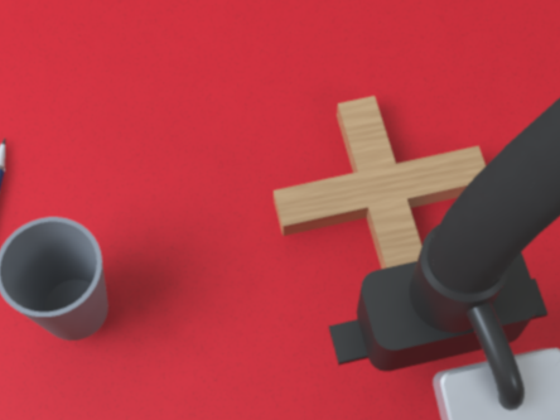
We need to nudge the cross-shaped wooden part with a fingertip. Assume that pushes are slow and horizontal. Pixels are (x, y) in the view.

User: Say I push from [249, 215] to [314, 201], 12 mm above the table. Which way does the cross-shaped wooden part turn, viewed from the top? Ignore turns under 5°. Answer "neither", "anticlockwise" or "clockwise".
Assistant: neither
